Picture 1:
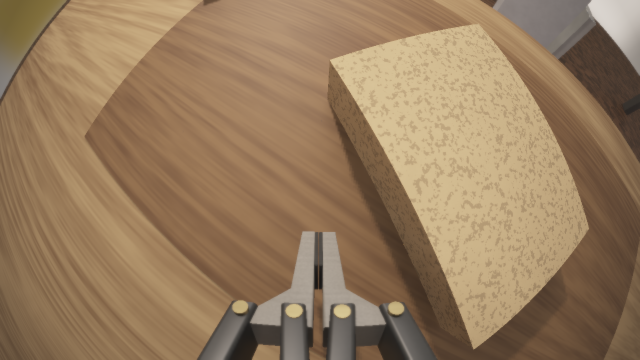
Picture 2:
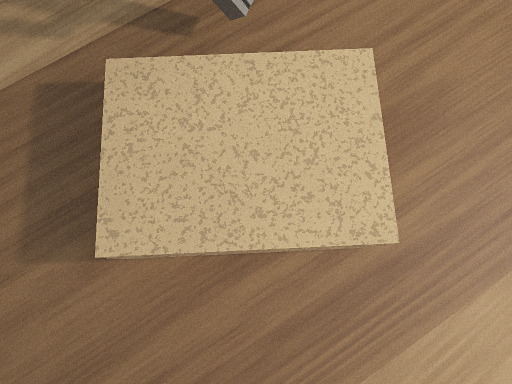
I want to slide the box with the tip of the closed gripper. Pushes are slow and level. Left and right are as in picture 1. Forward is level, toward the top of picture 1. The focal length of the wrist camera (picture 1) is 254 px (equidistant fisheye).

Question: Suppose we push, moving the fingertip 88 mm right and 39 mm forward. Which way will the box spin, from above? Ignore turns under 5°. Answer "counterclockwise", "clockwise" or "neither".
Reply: neither

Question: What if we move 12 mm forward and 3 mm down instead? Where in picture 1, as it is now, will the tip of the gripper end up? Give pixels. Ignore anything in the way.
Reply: (318, 217)

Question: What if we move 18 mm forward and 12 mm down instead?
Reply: (318, 203)

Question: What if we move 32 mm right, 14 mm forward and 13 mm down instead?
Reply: (385, 212)

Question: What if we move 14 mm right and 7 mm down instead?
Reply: (351, 243)

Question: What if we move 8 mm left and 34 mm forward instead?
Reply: (300, 163)

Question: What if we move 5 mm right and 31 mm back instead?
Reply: (330, 315)
